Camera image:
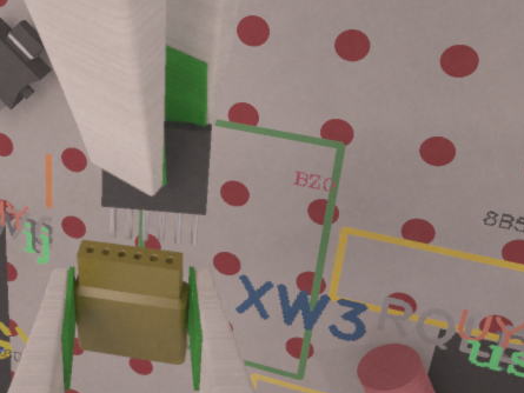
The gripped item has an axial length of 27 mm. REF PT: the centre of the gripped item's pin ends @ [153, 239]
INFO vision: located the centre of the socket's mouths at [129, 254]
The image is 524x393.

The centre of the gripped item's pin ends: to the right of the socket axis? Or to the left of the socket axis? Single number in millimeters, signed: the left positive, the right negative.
-5
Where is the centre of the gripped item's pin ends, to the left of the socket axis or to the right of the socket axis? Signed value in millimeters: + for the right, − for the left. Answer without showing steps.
+5
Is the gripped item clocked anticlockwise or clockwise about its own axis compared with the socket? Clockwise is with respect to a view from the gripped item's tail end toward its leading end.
Anticlockwise
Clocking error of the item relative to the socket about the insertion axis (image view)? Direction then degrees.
CCW 4 deg
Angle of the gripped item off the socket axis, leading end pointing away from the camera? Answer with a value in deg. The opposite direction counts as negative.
-14
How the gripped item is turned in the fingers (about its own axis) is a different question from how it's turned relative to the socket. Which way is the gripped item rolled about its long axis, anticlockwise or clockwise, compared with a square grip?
Anticlockwise
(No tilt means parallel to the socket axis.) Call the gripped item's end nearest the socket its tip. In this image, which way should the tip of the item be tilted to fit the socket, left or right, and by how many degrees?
Right, 3 degrees
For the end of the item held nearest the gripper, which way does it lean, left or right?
right
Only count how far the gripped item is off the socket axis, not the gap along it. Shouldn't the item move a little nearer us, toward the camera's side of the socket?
Yes
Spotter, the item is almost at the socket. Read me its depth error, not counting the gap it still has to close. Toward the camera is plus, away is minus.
-2 mm
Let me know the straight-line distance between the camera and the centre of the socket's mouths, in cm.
16.1 cm
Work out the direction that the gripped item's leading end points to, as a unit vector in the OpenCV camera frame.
[-0.02, 0.94, 0.34]
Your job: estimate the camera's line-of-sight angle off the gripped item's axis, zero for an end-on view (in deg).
58°
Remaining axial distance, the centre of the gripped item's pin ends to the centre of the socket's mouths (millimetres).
2 mm
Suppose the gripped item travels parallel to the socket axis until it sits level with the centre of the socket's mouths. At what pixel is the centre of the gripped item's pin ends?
[153, 247]
